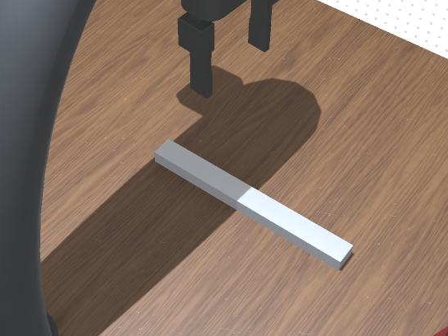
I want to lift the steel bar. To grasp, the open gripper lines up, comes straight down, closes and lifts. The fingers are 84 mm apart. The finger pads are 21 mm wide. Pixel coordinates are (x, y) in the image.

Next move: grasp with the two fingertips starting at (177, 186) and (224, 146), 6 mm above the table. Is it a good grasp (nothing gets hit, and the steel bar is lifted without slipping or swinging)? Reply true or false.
false
